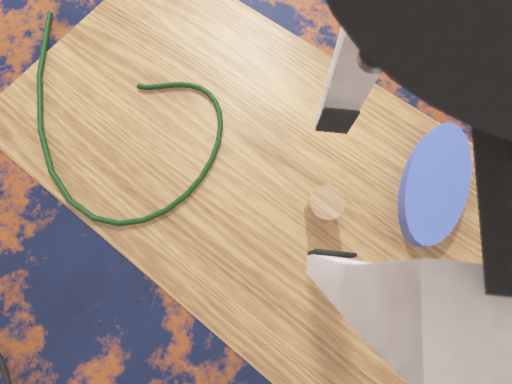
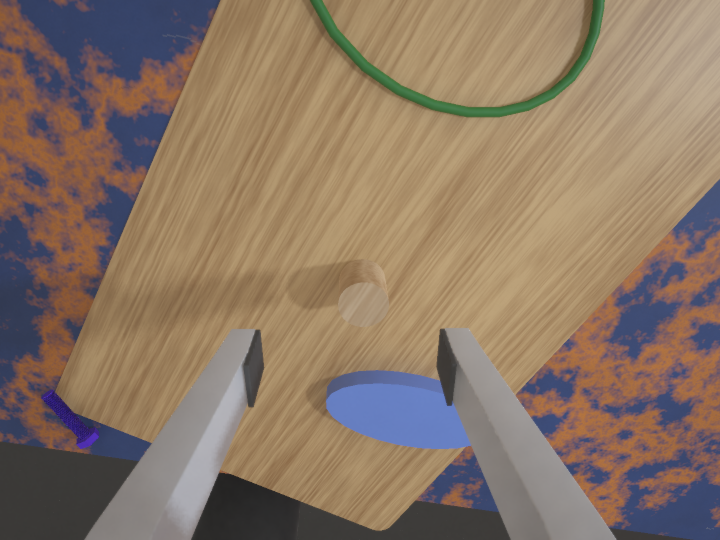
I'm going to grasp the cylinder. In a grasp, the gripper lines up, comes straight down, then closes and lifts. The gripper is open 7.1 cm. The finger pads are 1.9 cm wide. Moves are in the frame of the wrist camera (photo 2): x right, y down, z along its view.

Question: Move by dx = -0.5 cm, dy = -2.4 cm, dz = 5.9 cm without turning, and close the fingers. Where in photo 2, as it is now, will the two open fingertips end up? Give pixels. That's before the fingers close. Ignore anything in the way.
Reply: (276, 284) and (410, 284)

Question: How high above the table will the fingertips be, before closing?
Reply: 2.1 cm

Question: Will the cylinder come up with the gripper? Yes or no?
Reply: Yes

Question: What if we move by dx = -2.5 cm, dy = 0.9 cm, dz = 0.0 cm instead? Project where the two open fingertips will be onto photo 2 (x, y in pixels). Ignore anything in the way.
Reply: (199, 371) and (375, 370)
